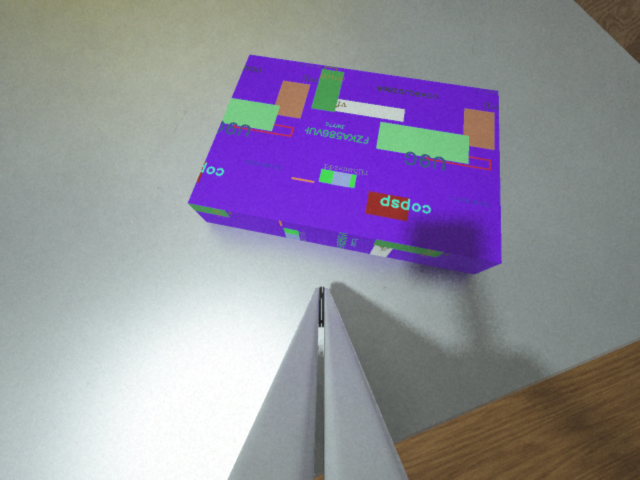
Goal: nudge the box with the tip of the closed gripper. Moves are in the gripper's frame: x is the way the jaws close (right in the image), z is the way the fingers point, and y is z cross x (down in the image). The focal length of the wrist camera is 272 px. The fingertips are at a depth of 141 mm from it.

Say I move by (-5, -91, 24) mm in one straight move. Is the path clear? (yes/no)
yes
